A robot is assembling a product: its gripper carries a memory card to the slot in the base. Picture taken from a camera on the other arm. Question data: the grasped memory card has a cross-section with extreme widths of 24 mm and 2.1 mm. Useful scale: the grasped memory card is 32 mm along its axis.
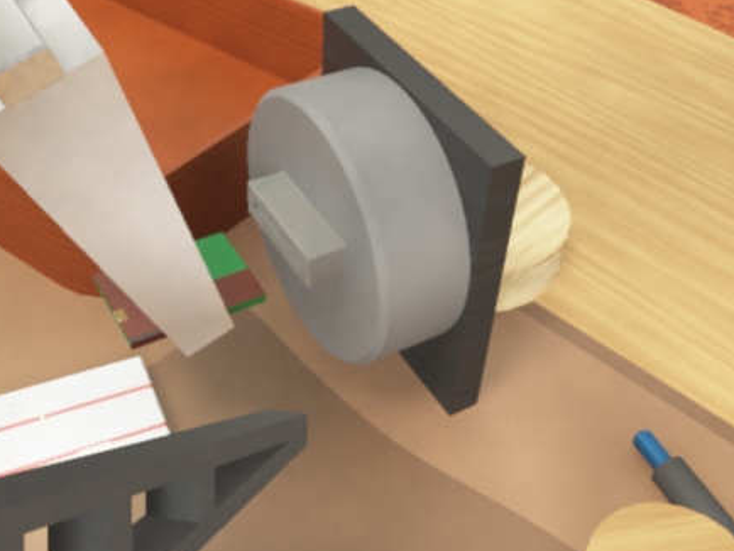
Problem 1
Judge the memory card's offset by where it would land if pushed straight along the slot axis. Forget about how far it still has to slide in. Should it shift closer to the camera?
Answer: Yes

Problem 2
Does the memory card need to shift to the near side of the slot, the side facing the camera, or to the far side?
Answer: near

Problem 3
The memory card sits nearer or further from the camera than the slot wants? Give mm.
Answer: Further, 5.0 mm.

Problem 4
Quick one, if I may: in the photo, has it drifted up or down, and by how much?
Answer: Down, 4.6 mm

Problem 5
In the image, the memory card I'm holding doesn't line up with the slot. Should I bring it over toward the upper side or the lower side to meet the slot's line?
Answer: upper

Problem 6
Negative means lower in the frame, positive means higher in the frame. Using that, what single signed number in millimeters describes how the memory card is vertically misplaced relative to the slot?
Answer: -4.6 mm
